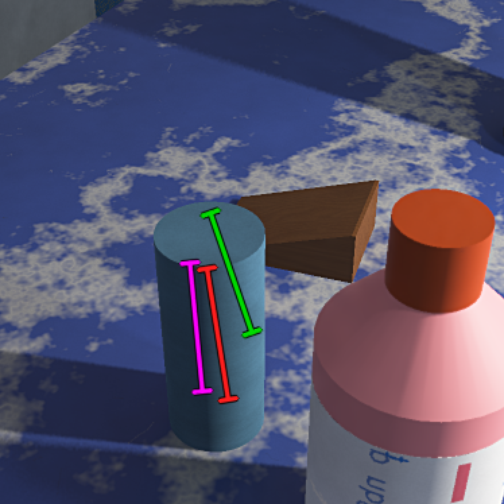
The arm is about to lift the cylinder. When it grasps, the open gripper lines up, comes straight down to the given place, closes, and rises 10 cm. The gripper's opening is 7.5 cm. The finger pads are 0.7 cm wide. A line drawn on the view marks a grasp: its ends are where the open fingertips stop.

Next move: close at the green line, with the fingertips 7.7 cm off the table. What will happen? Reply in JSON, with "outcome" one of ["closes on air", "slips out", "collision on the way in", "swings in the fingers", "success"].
{"outcome": "success"}
